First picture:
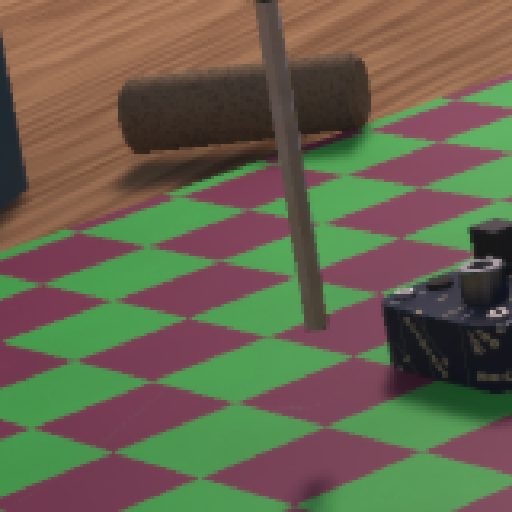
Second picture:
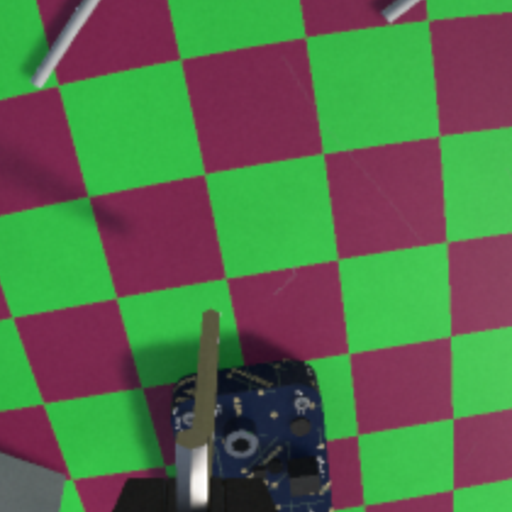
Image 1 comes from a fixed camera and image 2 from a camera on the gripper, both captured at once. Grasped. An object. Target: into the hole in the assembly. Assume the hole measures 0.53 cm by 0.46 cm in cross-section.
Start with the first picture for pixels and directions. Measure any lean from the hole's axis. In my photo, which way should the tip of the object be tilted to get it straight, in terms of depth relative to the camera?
Toward the camera

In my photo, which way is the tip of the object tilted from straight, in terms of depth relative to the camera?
Away from the camera

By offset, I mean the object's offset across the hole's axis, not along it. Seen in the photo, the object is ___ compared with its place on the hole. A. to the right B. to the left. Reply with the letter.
B

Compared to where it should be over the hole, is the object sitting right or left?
left

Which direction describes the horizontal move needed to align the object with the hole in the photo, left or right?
Right

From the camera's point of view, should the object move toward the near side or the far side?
Toward the far side.
